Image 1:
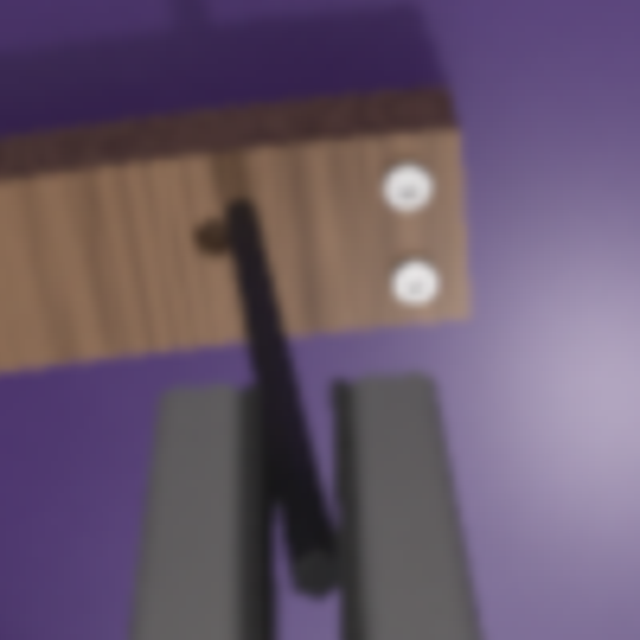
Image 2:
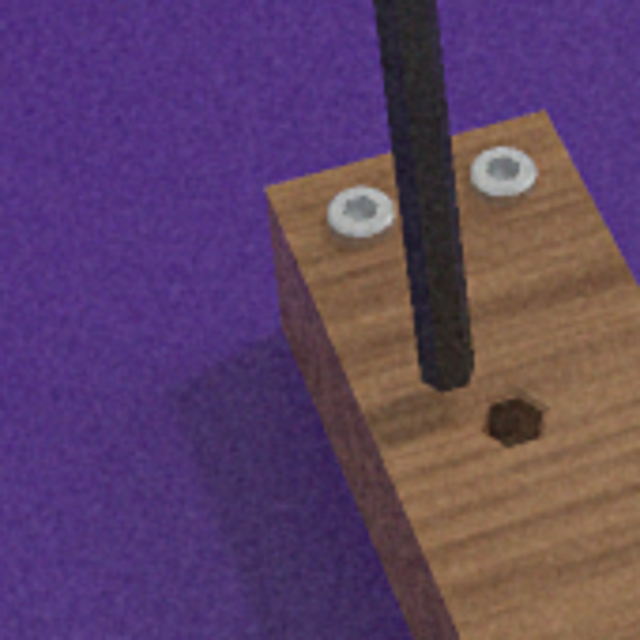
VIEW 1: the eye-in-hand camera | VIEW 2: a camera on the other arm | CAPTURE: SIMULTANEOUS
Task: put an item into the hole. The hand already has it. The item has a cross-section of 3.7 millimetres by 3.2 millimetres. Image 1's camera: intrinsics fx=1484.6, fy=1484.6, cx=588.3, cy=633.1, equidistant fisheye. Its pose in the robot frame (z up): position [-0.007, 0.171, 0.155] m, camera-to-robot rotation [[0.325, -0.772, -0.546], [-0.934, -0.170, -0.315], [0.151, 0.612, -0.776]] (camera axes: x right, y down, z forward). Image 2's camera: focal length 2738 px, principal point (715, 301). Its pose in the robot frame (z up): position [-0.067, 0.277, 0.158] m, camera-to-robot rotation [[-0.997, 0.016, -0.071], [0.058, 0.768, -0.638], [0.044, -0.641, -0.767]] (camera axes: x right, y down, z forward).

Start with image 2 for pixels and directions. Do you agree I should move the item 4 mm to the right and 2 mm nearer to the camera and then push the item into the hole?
No. Tilt the item's back end 3° to the right and 7° nearer to the camera, pivoting on its tip. Turn it 3° anticlockwise, as seen from its back end. Then make that move, and guide it straight in.
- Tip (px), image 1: (241, 212)
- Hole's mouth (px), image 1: (214, 238)
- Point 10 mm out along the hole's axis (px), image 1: (206, 278)
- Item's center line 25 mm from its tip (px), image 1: (261, 316)
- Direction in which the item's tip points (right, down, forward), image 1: [-0.27, -0.59, 0.76]
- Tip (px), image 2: (448, 375)
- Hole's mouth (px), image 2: (512, 418)
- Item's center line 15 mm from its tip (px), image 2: (428, 203)
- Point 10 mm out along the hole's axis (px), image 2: (510, 321)
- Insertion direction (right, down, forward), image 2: [-0.04, 0.64, 0.77]
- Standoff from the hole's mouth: 2 mm
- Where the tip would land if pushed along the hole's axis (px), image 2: (449, 396)
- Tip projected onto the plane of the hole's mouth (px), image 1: (242, 204)
